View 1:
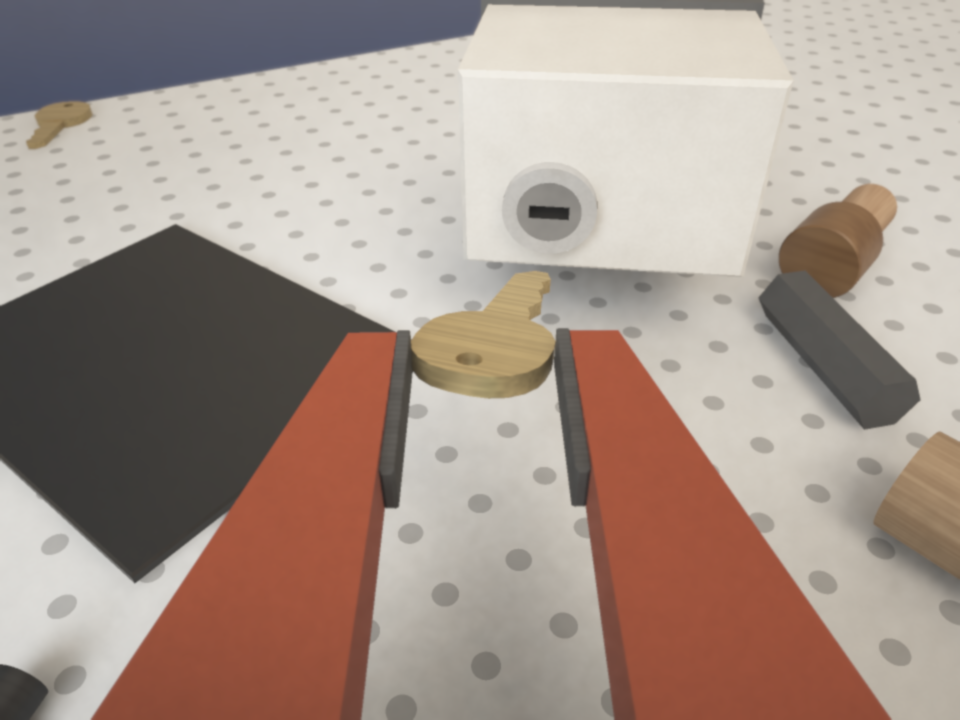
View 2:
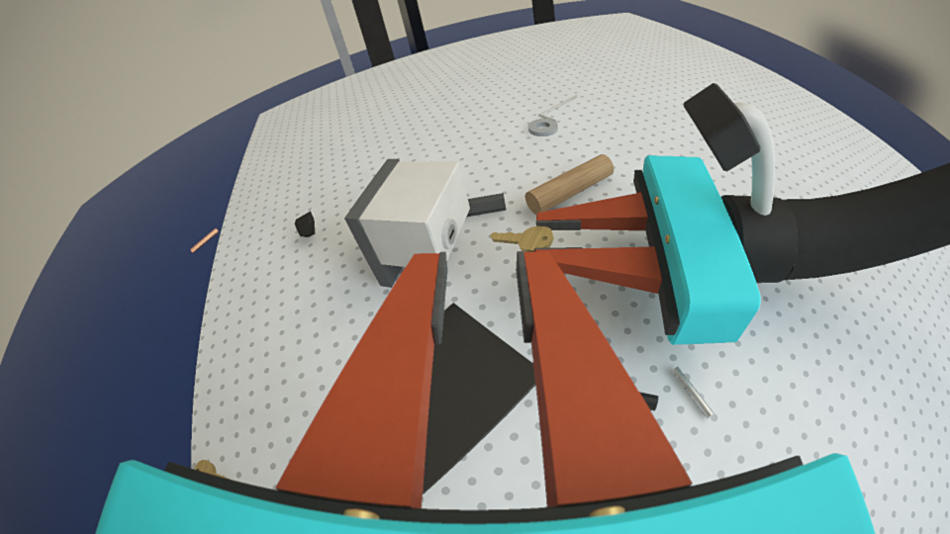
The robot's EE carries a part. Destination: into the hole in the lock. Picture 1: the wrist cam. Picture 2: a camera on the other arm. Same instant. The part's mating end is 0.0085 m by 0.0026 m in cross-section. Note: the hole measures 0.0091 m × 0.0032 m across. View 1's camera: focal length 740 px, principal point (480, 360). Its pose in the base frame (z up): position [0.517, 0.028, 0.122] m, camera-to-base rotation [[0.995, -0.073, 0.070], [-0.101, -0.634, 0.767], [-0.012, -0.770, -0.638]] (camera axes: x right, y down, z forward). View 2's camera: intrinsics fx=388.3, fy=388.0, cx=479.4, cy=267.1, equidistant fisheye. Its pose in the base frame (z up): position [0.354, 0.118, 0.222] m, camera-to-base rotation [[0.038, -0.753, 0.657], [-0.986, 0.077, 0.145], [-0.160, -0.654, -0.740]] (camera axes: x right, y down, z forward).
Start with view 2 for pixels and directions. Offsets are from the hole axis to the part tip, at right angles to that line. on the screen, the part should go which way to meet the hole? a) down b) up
a

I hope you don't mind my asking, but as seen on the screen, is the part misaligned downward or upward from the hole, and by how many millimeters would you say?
Upward, 1.1 mm

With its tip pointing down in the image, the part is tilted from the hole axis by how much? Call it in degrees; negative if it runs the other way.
0

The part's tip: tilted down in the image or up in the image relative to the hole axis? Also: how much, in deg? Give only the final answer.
0°

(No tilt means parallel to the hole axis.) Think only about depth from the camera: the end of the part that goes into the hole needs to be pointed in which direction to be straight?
Toward the camera

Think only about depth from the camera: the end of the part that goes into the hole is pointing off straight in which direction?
Away from the camera

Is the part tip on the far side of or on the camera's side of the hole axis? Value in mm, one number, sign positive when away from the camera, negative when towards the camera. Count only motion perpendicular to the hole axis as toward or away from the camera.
-1.0

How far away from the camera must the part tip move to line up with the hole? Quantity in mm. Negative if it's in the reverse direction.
1.0
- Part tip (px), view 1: (540, 278)
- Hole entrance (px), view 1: (548, 212)
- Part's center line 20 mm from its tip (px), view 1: (508, 318)
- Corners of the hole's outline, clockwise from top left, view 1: (528, 205), (569, 207), (568, 220), (528, 217)
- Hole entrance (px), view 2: (451, 234)
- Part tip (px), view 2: (491, 235)
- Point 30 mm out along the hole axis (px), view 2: (493, 237)
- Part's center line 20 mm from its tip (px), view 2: (517, 238)
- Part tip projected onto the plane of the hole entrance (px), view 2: (451, 232)
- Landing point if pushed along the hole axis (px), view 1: (549, 206)

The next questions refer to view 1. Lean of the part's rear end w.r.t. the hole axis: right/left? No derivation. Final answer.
Left

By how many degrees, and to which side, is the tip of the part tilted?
13° to the right
